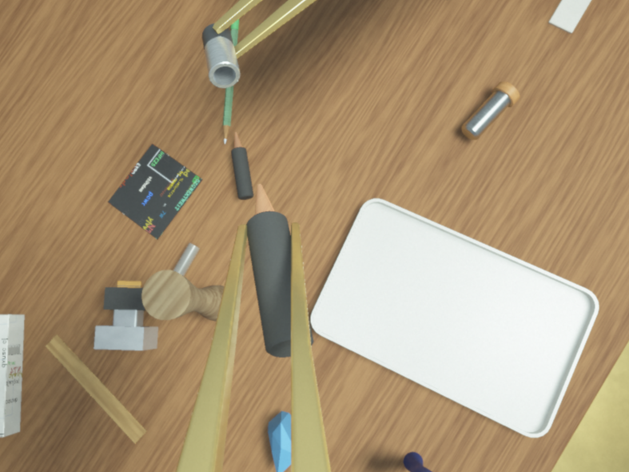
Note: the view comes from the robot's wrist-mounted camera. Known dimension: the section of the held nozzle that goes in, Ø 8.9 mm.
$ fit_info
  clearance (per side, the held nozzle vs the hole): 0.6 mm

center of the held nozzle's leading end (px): (259, 185)
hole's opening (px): (224, 75)
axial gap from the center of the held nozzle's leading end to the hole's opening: 65.0 mm
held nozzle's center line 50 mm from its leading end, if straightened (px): (285, 302)
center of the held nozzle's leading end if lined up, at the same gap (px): (247, 187)
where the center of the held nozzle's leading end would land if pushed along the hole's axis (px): (235, 74)
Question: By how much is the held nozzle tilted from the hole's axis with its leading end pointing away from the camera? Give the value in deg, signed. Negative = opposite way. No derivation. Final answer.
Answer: 0
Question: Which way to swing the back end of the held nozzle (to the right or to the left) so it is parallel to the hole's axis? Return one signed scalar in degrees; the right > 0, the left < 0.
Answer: +1
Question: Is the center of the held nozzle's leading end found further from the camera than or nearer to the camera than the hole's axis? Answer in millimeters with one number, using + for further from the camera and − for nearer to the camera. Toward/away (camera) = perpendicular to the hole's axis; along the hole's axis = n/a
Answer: +0.4
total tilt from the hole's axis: 1°
